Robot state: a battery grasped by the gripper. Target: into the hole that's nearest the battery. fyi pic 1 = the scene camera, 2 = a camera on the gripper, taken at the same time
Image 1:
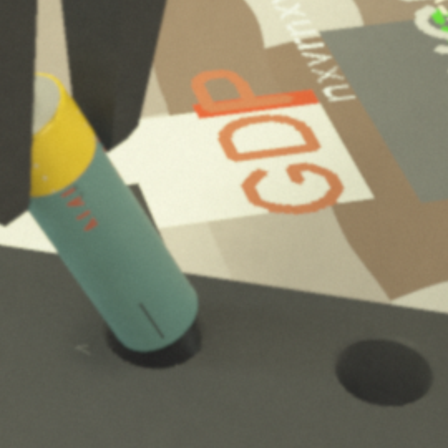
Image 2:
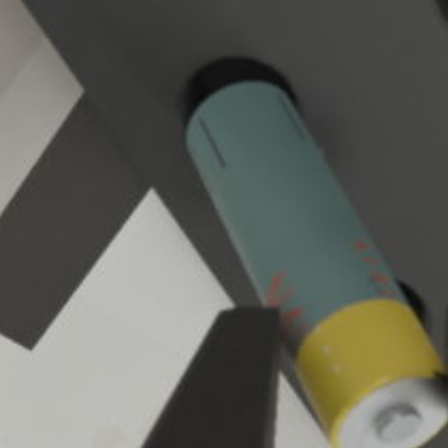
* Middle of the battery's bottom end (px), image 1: [156, 315]
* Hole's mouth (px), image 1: [154, 333]
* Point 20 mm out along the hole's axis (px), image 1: [161, 237]
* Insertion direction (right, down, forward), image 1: [-0.02, 0.73, 0.69]
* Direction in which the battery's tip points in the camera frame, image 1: [0.42, 0.56, 0.71]
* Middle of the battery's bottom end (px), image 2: [239, 125]
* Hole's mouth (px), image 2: [239, 114]
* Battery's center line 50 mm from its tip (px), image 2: [396, 420]
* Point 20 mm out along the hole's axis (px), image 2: [225, 186]
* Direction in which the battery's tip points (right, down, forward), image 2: [-0.38, -0.67, 0.64]
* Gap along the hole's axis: 5 mm
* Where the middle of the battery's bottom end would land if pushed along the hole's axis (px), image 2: [242, 110]
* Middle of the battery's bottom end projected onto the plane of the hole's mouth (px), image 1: [155, 336]

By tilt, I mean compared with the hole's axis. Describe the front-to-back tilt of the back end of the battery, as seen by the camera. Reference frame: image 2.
Leaning away from the camera

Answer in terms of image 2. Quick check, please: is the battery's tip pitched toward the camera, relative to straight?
Yes

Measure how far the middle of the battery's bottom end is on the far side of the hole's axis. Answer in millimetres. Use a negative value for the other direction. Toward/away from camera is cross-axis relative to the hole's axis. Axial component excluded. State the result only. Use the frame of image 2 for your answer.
-1

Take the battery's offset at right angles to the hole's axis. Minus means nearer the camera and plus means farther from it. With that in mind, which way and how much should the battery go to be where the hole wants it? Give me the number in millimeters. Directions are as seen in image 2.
+1 mm
